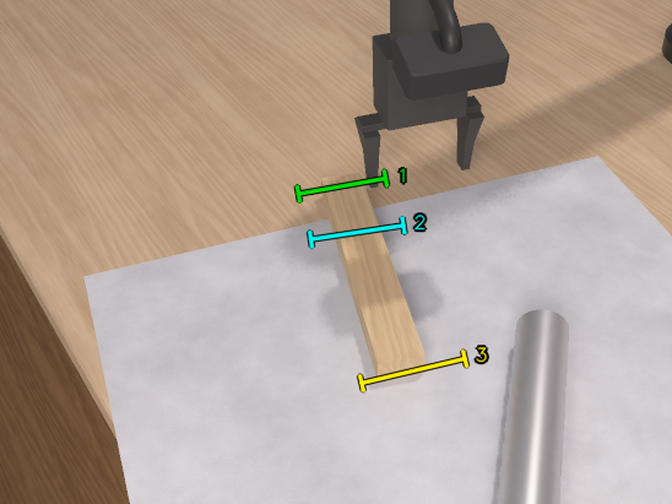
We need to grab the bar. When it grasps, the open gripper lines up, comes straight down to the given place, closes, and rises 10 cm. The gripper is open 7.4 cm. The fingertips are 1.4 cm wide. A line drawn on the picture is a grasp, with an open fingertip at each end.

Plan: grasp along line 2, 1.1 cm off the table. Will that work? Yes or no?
Yes
